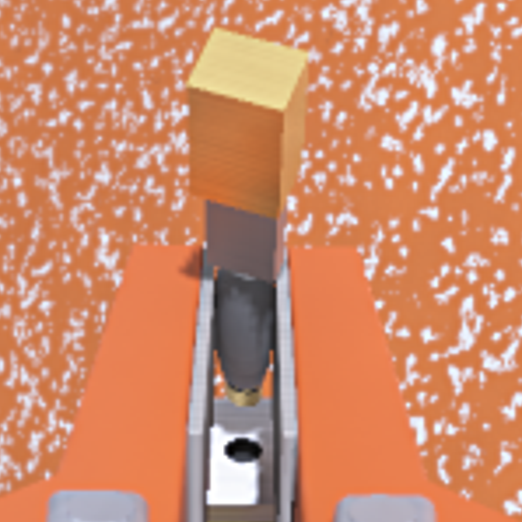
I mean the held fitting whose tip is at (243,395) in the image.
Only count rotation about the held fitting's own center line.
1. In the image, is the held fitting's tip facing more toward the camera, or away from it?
away
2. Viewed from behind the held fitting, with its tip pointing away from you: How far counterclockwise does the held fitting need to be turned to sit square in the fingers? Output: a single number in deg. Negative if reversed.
18
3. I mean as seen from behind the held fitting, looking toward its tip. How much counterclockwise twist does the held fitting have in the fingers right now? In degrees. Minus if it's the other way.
-18
